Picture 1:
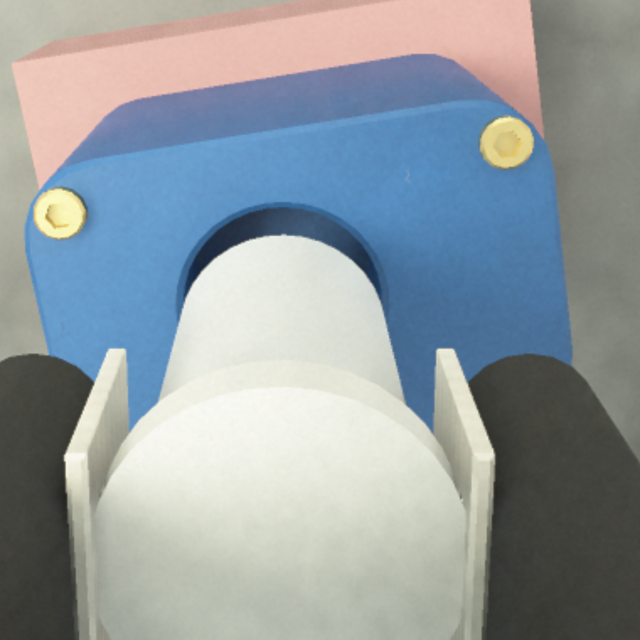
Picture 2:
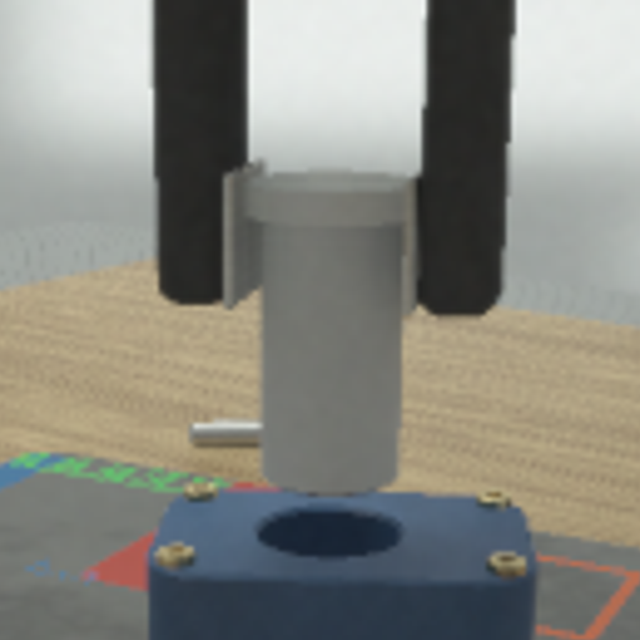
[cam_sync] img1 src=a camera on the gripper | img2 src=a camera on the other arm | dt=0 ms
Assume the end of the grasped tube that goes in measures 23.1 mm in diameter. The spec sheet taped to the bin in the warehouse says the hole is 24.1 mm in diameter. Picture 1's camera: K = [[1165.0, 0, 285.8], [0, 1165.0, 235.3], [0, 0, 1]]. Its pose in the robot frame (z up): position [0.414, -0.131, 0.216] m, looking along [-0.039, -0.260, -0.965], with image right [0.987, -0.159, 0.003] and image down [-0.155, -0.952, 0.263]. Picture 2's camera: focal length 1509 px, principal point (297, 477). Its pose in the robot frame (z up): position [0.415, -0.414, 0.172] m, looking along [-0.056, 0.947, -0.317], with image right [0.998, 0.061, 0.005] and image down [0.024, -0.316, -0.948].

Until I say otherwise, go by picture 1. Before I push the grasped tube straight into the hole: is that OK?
Yes. It's lined up and straight, so slide it straight in.
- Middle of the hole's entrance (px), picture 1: (282, 305)
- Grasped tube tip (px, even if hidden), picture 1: (282, 331)
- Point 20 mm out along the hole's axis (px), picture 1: (282, 367)
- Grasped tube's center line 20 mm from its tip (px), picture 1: (281, 402)
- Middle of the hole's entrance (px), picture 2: (329, 530)
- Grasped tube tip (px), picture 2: (330, 477)
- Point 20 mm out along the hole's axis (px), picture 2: (330, 417)
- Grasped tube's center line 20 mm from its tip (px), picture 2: (331, 361)
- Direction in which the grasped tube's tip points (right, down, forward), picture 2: [0.00, 0.95, 0.32]
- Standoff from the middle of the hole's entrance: 9 mm
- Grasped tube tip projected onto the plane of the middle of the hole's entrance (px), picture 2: (329, 529)
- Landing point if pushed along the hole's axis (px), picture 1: (282, 304)
